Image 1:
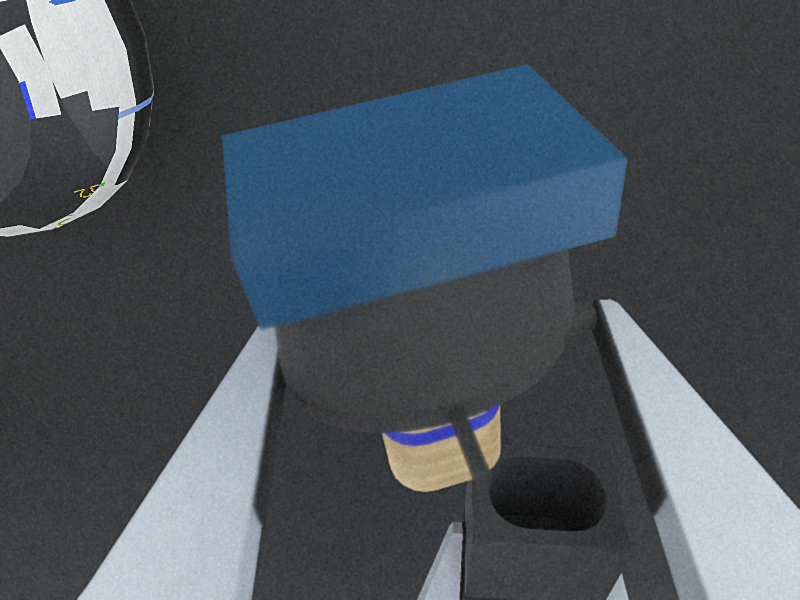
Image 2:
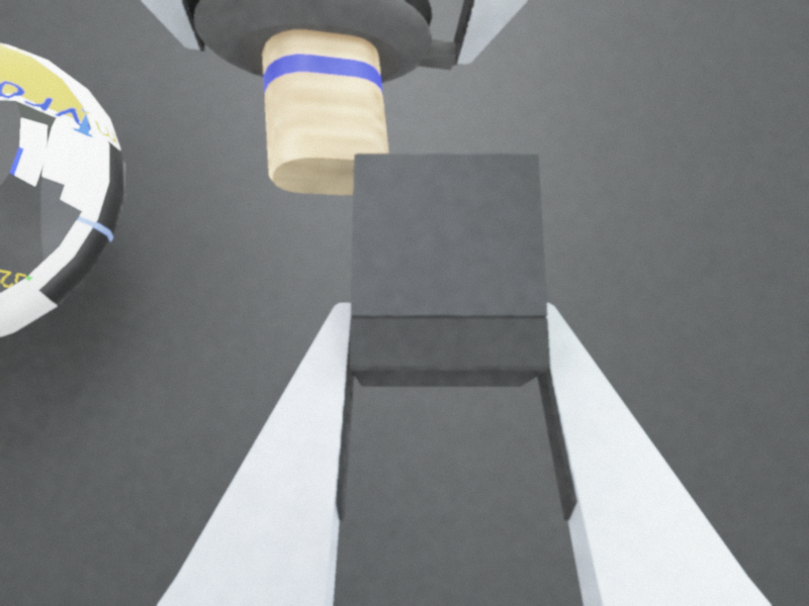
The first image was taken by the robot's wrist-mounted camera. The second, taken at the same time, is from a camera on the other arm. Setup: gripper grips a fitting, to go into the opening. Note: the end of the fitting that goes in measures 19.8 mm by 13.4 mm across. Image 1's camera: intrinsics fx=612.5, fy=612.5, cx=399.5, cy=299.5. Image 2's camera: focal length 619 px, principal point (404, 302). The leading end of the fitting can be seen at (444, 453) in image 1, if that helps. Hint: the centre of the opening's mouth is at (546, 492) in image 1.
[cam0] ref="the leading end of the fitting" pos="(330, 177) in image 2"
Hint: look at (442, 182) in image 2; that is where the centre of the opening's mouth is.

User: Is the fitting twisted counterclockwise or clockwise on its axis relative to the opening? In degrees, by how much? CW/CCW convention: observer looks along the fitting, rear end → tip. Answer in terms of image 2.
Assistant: counterclockwise, 18°

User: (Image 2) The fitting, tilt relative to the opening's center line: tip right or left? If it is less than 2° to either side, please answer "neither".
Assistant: right

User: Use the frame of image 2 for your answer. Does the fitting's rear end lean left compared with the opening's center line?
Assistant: yes

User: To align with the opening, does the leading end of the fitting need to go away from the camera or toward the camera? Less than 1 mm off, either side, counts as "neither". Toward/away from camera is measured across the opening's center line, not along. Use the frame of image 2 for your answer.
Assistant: toward

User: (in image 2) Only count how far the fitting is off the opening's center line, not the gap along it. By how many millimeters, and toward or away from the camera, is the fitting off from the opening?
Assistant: 5.4 mm away from the camera.

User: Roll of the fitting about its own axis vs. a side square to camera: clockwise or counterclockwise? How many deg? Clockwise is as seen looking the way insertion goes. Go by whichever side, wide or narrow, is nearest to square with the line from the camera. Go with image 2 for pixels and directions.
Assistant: counterclockwise, 14°

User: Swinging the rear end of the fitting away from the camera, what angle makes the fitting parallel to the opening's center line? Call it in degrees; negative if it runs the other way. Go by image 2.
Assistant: 0

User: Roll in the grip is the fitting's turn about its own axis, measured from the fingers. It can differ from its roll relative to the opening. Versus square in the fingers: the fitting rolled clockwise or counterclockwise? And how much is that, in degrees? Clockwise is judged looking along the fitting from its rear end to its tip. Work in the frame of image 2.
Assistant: counterclockwise, 13°
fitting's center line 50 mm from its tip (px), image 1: (414, 230)
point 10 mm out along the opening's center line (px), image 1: (555, 461)
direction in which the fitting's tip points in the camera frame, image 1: [0.12, 0.72, 0.69]
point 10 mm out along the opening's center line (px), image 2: (441, 124)
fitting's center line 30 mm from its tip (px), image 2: (318, 22)
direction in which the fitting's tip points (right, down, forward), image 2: [0.10, 0.96, -0.25]
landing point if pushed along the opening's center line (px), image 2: (330, 195)
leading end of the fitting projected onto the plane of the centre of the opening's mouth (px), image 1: (444, 462)

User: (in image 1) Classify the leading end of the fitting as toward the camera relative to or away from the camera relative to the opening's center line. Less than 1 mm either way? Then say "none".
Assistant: away

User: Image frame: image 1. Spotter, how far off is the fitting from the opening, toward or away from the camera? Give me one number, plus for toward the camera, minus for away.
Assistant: -1.4 mm
